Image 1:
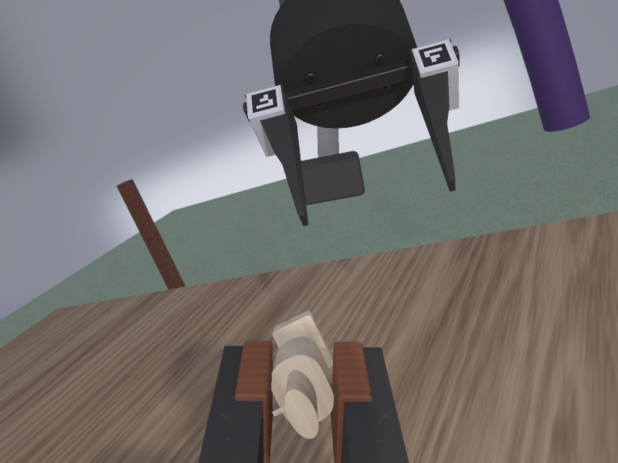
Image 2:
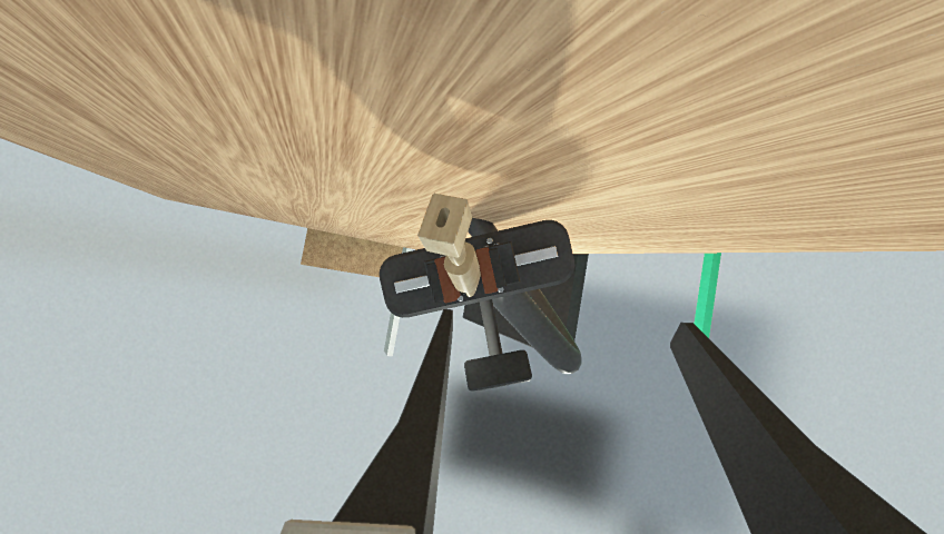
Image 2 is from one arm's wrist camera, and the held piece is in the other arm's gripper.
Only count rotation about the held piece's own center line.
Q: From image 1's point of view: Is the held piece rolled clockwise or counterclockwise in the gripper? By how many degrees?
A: Counterclockwise, 26.6°
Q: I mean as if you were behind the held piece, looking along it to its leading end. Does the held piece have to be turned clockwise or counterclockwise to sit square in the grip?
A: Clockwise
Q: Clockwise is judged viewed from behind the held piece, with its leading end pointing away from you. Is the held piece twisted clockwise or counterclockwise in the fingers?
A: Counterclockwise
